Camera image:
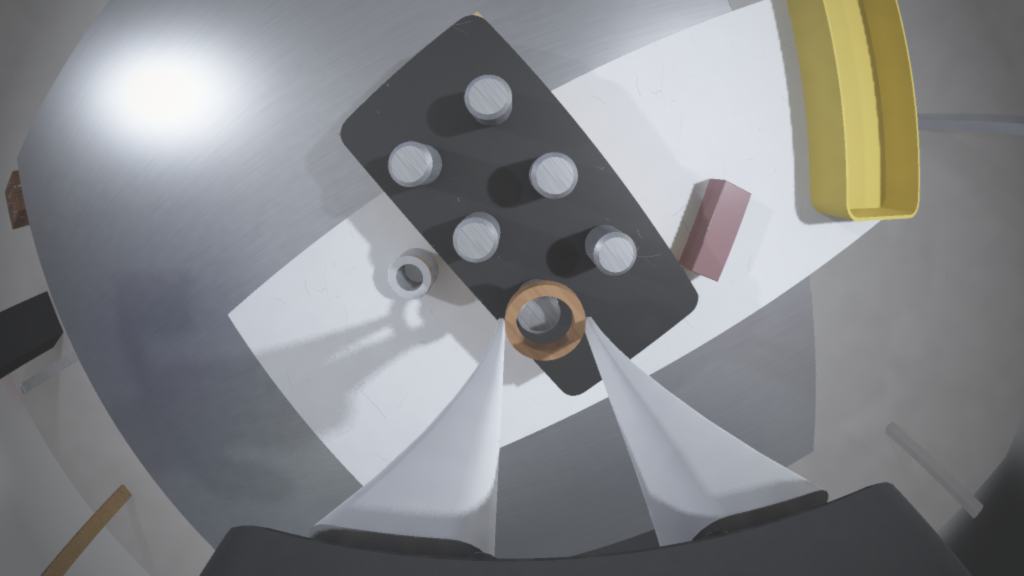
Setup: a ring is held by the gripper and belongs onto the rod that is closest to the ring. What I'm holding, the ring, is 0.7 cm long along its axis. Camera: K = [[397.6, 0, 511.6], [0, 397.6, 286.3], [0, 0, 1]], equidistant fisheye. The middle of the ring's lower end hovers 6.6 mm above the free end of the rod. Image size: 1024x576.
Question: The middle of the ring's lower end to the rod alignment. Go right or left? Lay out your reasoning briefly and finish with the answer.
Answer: Leading end at (544, 318), rod at (538, 315)
Gap along the axis ≈ 6.6 mm
Pushed straight on, it lands at (543, 312)
Its miss has a component of 4.7 px right
Scale that way ≈ 2.28 px/mm
Offset = 4.7 / 2.28 = 2.1 mm
Answer: Left

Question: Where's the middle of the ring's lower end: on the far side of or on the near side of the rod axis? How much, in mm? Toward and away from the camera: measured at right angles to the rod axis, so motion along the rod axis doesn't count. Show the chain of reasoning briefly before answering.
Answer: Leading end at (544, 318), rod at (538, 315)
Gap along the axis ≈ 6.6 mm
Pushed straight on, it lands at (543, 312)
Its miss has a component of 1.6 px to the near side
Scale that way ≈ 2.13 px/mm
Offset = 1.6 / 2.13 = 0.8 mm
Answer: Near side, 0.8 mm
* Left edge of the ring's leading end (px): (505, 325)
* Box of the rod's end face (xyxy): [521, 298, 556, 331]
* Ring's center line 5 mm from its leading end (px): (545, 322)
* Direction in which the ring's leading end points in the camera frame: [0.00, -0.28, 0.96]
